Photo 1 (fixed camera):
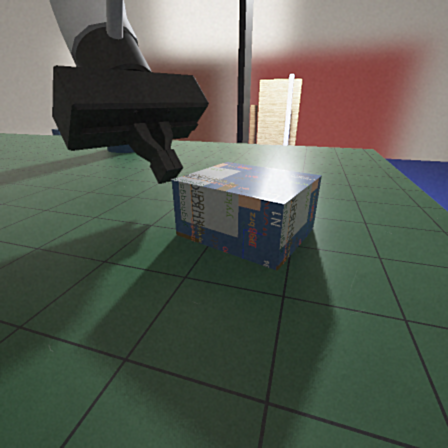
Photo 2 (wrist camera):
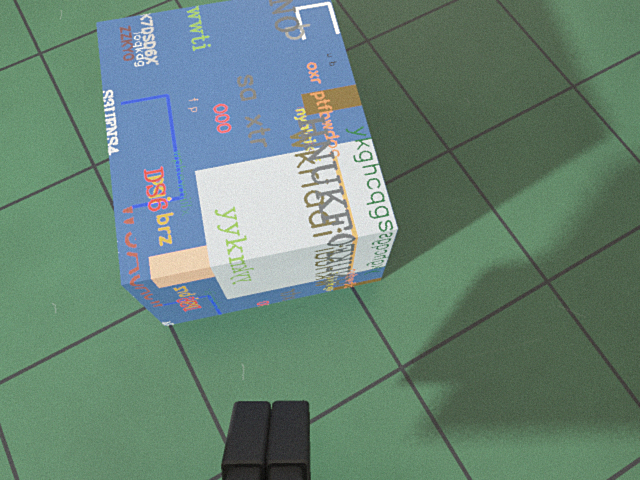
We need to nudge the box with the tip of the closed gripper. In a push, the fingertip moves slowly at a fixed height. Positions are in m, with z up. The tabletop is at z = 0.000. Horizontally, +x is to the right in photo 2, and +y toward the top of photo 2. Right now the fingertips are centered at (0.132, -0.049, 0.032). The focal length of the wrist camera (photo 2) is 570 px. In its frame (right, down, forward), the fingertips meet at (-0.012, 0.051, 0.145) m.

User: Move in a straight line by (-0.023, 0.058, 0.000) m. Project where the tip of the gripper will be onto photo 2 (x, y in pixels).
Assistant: (201, 230)

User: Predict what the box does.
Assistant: It slides, and turns clockwise by about 15° (seen from above).

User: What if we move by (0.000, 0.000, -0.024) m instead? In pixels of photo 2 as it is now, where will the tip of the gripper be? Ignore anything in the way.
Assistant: (280, 444)

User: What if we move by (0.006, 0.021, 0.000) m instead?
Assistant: (299, 356)
